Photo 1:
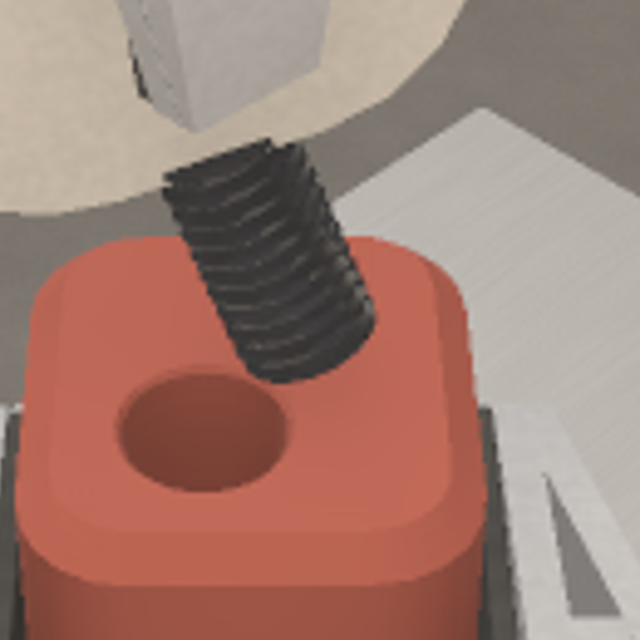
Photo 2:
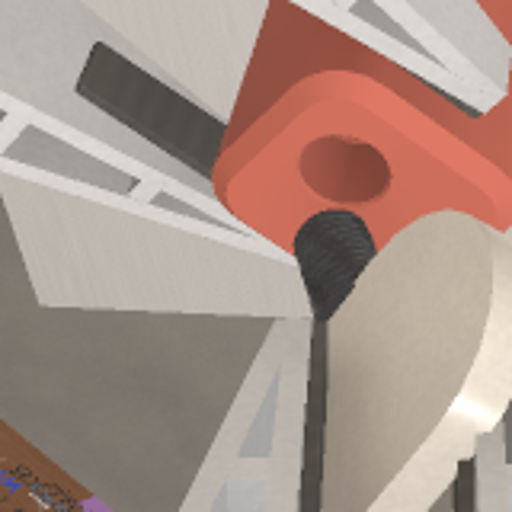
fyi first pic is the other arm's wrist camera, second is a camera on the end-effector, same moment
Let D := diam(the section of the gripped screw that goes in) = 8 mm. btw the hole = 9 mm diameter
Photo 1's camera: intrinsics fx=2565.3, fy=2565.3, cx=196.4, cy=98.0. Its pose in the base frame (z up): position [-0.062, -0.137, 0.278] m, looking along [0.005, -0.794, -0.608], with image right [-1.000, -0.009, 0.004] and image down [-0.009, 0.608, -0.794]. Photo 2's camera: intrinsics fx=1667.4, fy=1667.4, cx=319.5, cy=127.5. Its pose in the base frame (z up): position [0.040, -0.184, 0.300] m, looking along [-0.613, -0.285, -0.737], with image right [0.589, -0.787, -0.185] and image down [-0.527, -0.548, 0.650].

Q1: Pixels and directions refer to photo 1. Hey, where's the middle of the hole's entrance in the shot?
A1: (204, 426)
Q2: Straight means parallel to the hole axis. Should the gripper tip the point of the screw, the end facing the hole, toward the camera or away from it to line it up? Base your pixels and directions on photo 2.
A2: Toward the camera
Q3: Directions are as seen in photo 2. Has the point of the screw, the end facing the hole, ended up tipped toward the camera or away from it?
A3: Away from it
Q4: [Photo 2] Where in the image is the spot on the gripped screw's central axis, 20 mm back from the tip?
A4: (372, 359)
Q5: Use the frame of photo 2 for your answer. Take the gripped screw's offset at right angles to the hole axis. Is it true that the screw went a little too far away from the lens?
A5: Yes
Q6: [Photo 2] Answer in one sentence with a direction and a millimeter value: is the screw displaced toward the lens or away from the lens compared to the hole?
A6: It is displaced 7 mm away from the lens.
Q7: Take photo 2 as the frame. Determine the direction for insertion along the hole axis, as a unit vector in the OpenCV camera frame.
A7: [0.17, -0.64, 0.75]
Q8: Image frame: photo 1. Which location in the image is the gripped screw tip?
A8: (310, 340)
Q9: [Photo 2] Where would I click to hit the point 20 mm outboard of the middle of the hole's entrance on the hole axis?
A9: (306, 318)
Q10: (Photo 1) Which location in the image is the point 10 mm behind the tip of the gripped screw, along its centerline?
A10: (242, 190)
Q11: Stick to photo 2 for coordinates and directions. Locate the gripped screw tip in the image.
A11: (331, 240)
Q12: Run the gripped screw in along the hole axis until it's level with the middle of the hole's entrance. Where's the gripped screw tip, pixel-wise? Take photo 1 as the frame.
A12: (310, 379)
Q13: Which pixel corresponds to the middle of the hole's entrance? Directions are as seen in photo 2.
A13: (343, 172)
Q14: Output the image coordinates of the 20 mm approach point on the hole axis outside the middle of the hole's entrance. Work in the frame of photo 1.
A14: (197, 132)
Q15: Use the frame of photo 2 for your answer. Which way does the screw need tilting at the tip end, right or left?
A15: Right
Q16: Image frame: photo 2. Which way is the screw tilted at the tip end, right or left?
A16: Left
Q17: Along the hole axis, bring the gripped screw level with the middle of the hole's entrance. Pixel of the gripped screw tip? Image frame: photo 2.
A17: (336, 221)
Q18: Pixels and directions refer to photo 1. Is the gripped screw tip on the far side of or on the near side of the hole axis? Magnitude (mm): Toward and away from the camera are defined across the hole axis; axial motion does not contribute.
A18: Far side, 4 mm
